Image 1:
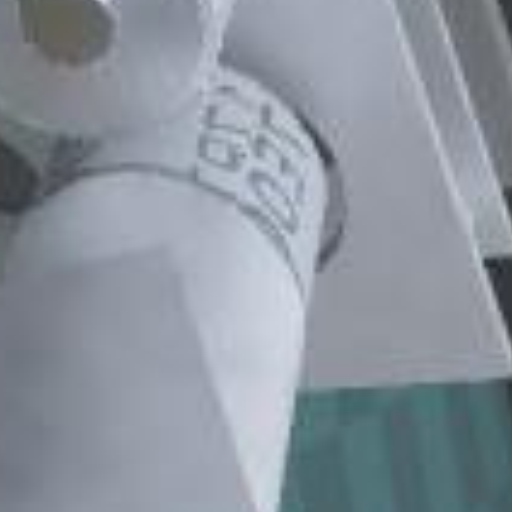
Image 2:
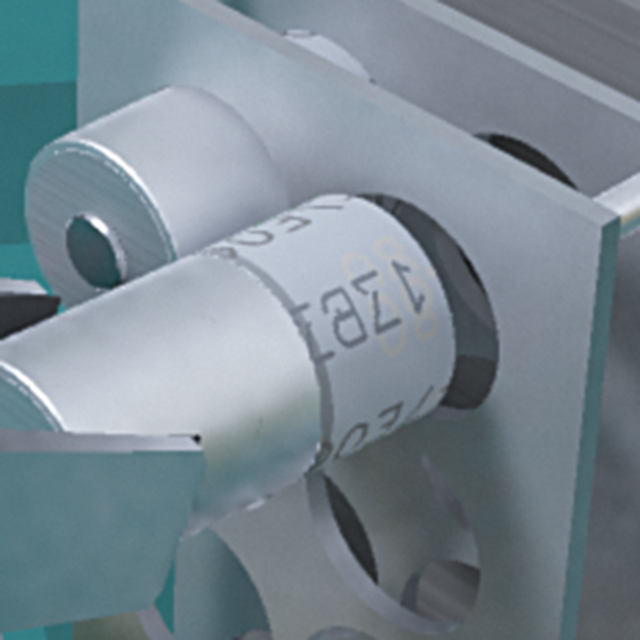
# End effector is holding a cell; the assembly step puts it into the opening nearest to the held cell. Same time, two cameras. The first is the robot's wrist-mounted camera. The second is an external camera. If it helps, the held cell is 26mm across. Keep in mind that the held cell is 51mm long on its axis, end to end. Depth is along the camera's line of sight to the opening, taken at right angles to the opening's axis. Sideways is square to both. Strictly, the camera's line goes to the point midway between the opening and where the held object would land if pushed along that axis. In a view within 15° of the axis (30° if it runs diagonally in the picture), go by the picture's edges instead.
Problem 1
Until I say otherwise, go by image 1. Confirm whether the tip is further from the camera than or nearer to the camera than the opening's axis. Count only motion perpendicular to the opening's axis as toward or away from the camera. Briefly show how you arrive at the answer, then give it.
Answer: Image 1: tip at (190, 172), opening at (210, 187)
Image 2: tip at (370, 306), opening at (406, 307)
Let g be the gap along the axis, d the offset away from image 1's camera, and s the offset to the right in image 1
s ≈ -2.2 mm
In image 1 it looks -0.7 mm out along the axis: 0.62 g + 0.78 d + 0.01 s = -0.7
In image 2 it looks 3.3 mm out along the axis: 0.78 g - 0.13 d - 0.61 s = 3.3
Solving: g = 2.1 mm, d = -2.5 mm
Final answer: nearer

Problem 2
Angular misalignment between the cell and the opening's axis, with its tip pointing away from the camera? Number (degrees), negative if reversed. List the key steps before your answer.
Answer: If it were straight, the cell would be seen about 38° from end-on
It's seen about 36° from end-on
Its tail end leans 38 - 36 = 2° nearer to the camera, so its tip points further from the camera
Final answer: 2
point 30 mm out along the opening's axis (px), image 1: (149, 409)
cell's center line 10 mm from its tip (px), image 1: (172, 235)
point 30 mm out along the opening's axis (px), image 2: (206, 419)
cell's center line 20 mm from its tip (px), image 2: (233, 372)
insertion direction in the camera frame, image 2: [0.73, -0.34, 0.60]
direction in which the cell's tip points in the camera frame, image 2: [0.75, -0.30, 0.59]
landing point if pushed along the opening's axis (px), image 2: (383, 298)
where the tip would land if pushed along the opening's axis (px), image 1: (194, 159)

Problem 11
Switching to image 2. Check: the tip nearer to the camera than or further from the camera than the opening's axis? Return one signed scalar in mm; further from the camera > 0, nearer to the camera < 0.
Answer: 2.7

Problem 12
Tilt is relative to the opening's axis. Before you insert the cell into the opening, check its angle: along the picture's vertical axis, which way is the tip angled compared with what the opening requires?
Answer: Down

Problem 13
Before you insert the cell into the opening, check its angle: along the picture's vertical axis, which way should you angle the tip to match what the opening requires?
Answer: Up
